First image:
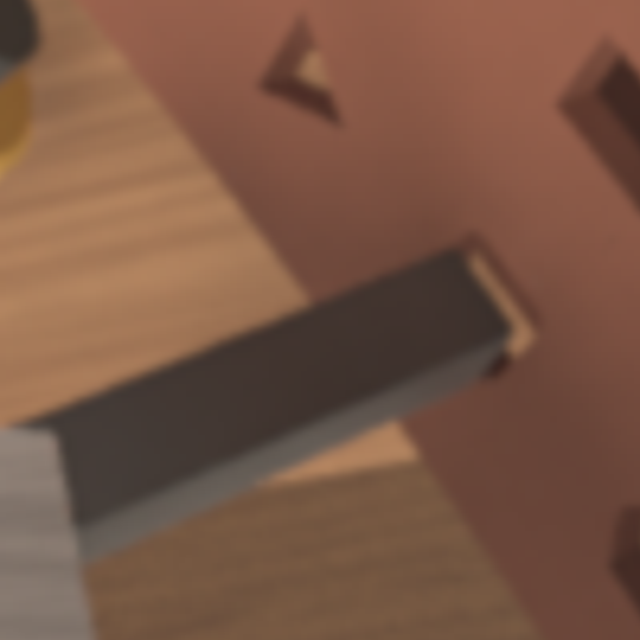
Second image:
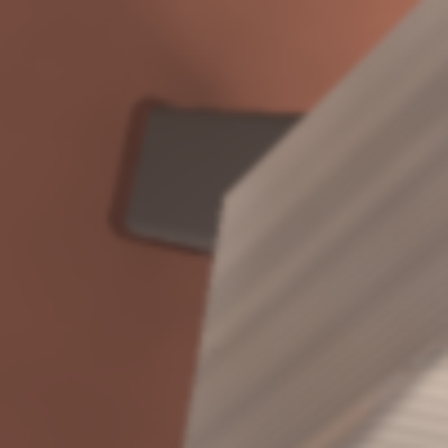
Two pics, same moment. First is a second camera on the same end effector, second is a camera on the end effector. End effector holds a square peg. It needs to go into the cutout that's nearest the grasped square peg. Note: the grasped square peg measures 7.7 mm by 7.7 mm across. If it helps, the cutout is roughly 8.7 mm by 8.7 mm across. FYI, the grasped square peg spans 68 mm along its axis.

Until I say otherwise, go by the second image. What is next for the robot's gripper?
It's lined up and straight, so slide it straight in.
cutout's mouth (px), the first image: [480, 307]
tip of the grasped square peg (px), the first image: [460, 317]
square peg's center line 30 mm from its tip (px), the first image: [142, 455]
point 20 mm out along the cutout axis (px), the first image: [283, 393]
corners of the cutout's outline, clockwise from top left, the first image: [472, 223], [546, 322], [486, 389], [417, 294]
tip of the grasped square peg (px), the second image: [197, 181]
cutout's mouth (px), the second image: [186, 178]
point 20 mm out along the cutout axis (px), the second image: [314, 194]
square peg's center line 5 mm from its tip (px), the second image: [227, 184]
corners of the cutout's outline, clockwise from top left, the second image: [134, 91], [267, 124], [237, 264], [103, 234]
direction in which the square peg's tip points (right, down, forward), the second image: [-0.41, -0.07, 0.91]
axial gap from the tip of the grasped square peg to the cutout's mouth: 2.2 mm
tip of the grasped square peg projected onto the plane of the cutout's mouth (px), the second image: [185, 179]
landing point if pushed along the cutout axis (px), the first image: [480, 308]

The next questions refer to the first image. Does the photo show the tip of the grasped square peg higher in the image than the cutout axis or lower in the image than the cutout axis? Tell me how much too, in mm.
lower, 0.1 mm
